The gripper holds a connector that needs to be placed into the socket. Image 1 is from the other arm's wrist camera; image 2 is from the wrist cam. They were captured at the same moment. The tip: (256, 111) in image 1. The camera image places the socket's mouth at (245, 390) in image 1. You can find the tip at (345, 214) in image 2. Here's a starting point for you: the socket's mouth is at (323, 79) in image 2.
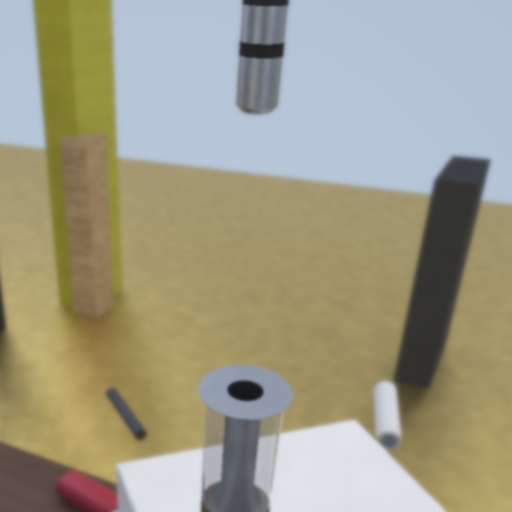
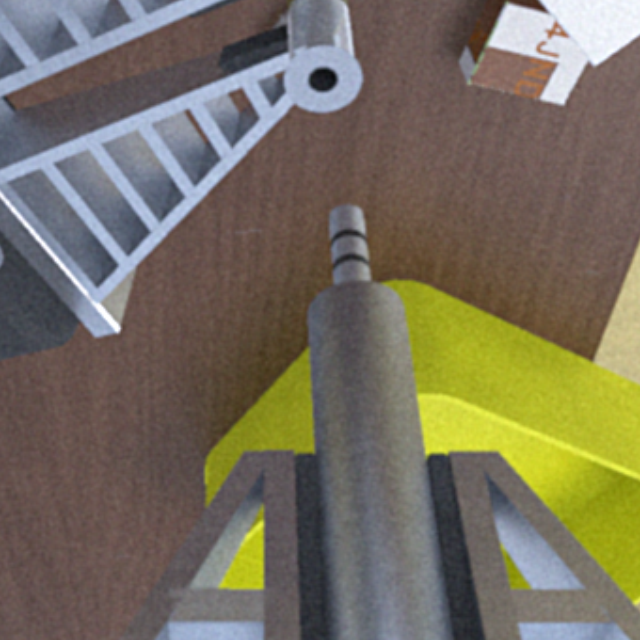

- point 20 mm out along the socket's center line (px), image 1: (261, 202)
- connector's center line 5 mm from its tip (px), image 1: (262, 43)
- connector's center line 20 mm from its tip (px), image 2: (360, 364)
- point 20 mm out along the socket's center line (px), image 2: (330, 181)
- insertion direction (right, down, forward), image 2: [0.00, -0.68, 0.74]
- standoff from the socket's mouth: 27.2 mm
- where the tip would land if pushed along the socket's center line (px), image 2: (332, 69)
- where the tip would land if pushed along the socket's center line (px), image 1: (235, 381)
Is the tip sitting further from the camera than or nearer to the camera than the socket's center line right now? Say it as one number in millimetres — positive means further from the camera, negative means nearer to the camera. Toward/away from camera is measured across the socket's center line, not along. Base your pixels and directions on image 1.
1.5
